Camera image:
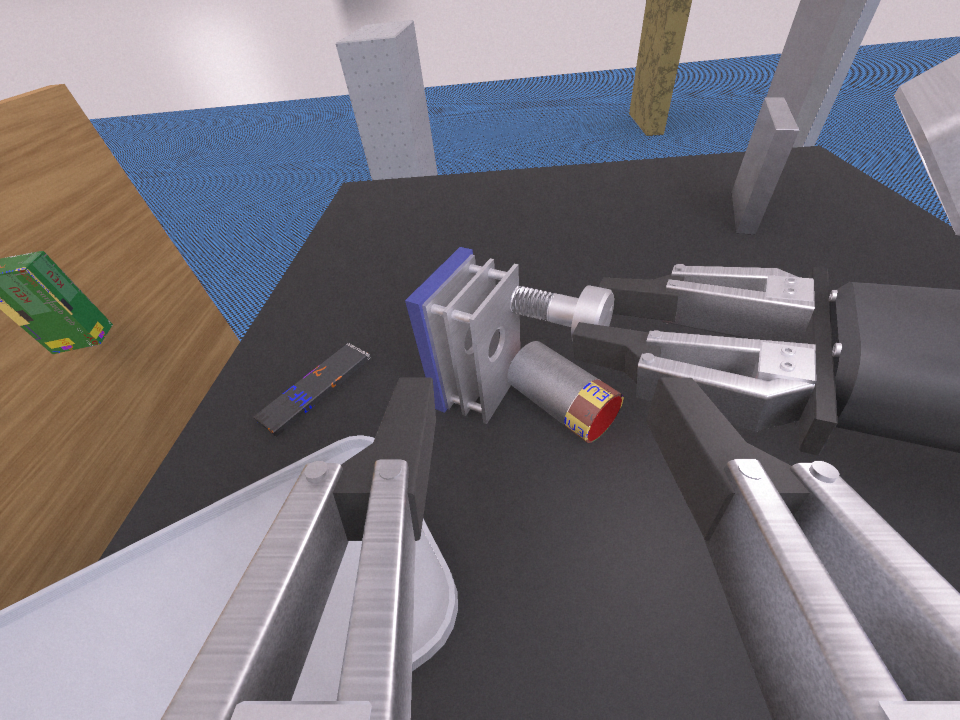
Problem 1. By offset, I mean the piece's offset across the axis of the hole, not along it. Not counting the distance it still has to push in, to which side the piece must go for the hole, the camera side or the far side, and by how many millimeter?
To the camera side, 8.1 mm.
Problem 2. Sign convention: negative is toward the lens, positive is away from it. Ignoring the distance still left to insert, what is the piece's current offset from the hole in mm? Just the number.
8.1
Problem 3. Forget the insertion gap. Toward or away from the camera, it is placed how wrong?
Too far away from the camera
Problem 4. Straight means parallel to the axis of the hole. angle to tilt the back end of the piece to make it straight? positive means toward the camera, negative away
-4°
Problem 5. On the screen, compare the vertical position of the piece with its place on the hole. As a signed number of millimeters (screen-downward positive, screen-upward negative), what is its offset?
-26.8 mm
